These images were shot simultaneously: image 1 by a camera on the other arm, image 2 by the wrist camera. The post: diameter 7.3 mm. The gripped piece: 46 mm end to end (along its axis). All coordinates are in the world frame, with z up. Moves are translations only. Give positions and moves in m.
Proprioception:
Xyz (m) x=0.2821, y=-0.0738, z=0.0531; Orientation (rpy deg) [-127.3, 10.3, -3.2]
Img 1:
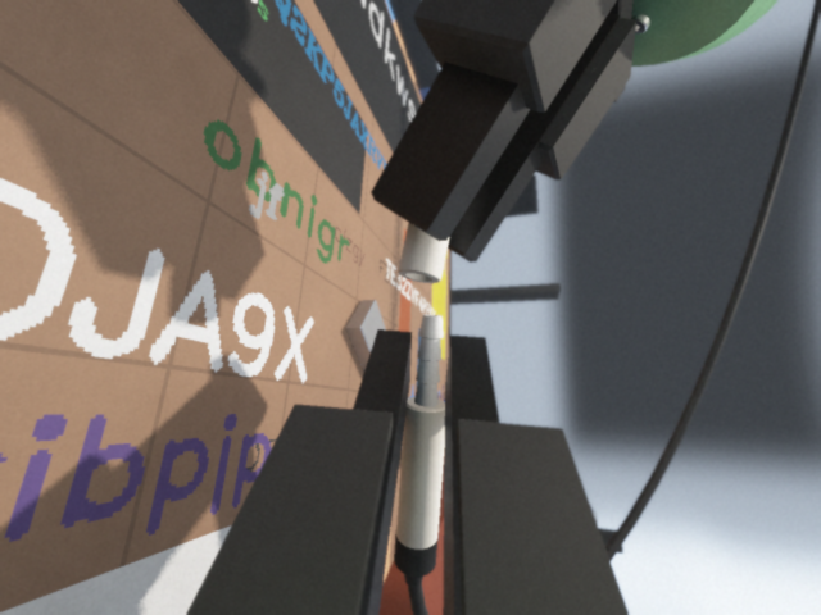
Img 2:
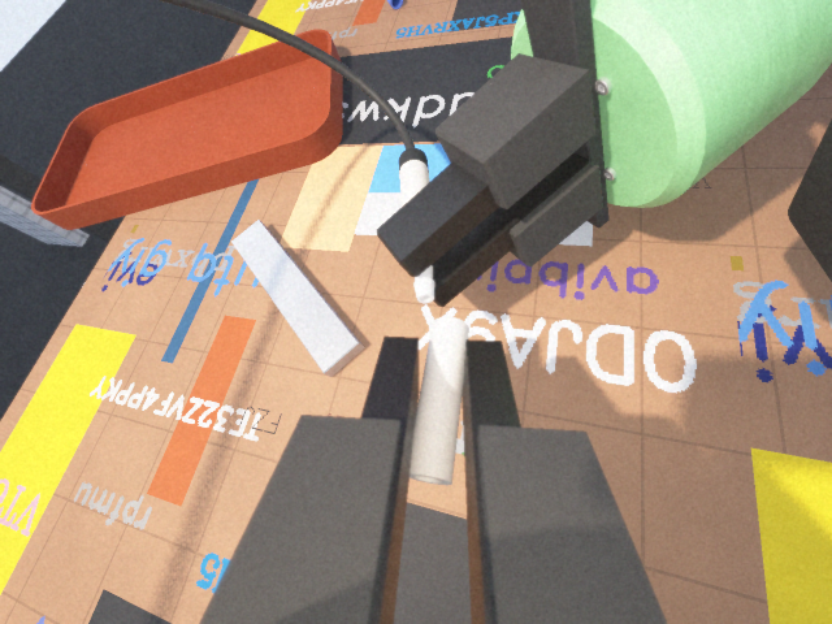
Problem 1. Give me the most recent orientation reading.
[-127.3, 10.3, -3.2]
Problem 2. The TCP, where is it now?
x=0.2821, y=-0.0738, z=0.0531
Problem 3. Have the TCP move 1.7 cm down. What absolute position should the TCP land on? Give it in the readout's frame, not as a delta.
x=0.2821, y=-0.0738, z=0.0361
